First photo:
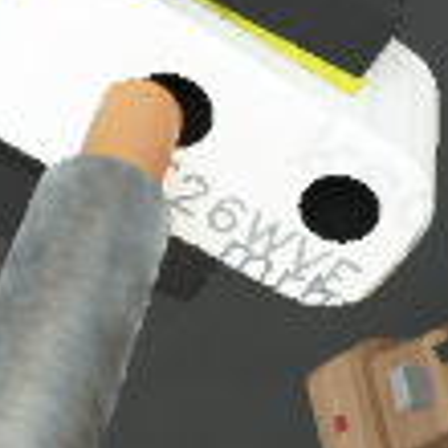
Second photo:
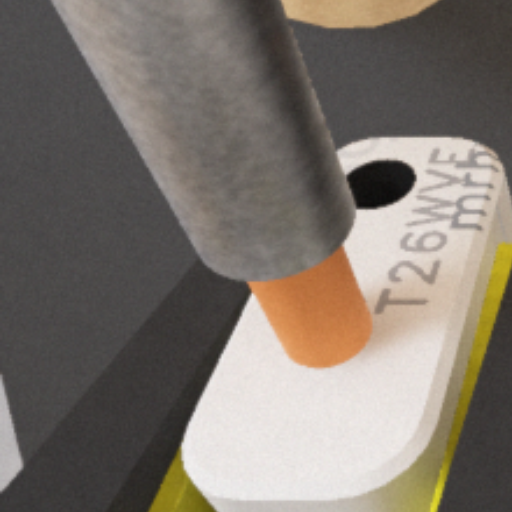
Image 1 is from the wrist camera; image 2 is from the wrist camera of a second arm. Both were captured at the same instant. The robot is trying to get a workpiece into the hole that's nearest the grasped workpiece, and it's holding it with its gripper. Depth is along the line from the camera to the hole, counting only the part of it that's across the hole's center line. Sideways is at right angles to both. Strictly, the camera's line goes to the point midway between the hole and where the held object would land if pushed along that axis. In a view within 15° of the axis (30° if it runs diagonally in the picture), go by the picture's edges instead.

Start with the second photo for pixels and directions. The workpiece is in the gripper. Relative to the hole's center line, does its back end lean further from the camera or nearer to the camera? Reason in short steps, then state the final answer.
Tip at [329, 334]
20 mm back along its center line: [234, 130]
If it were straight, that would be at [218, 120]
The difference has a component of 13.8 px nearer to the camera
At about 10.08 px/mm, that's 13.8 / 10.08 = 1.4 mm
Its back end leans asin(1.4 / 20) = 4° that way, so its tip points further from the camera
Answer: nearer
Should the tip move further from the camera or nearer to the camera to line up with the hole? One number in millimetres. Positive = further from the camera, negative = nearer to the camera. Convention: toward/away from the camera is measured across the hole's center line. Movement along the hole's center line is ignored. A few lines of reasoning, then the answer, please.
The second photo: tip at [329, 334], hole at [322, 318]
The first photo: tip at [141, 112], hole at [170, 111]
Let g be the gap along the axis, d the offset away from the second photo's camera, and s the offset to the right in the second photo
s ≈ -0.1 mm
In the second photo it looks -1.3 mm out along the axis: 0.71 g + 0.71 d = -1.3
In the first photo it looks -2.0 mm across the axis (right is positive): 0.94 d + 0.33 s = -2.0
Solving: g = 0.3 mm, d = -2.1 mm
Answer: +2.1
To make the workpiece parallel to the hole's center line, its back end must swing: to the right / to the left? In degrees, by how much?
left, 1 degree
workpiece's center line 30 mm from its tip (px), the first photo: [38, 386]
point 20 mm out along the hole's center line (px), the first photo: [129, 275]
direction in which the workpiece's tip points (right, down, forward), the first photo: [0.08, -0.74, 0.67]
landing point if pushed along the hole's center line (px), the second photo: [330, 337]
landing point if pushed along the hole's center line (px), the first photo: [142, 110]
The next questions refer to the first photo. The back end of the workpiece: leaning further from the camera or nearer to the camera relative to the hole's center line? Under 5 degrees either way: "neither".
neither
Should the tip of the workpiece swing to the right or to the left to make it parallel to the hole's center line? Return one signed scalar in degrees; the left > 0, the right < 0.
+3
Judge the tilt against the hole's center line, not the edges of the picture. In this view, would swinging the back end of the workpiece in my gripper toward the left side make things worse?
Yes
